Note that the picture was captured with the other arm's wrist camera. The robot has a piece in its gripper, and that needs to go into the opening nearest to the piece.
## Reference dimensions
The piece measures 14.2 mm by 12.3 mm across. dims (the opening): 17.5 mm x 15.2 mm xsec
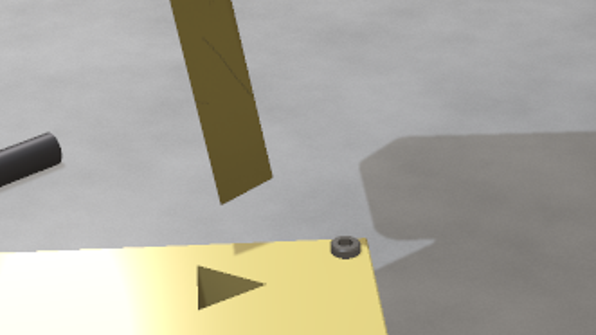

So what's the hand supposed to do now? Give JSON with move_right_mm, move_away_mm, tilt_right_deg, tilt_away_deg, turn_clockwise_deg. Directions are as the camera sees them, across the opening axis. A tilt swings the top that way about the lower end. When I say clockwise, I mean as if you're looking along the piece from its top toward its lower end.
{"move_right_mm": -4.5, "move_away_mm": -17.8, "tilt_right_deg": 10, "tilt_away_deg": 2, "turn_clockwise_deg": 0}
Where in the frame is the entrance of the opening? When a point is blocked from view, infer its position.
[220, 286]
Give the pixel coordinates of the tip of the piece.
[237, 185]
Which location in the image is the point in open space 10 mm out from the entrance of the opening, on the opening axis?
[219, 245]
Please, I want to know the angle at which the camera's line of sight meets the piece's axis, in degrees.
59
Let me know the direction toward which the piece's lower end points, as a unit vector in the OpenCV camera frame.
[0.21, 0.92, 0.34]
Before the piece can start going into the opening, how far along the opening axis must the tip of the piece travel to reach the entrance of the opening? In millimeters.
14.6 mm
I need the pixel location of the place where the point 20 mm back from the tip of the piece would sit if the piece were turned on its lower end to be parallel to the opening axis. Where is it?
[235, 104]
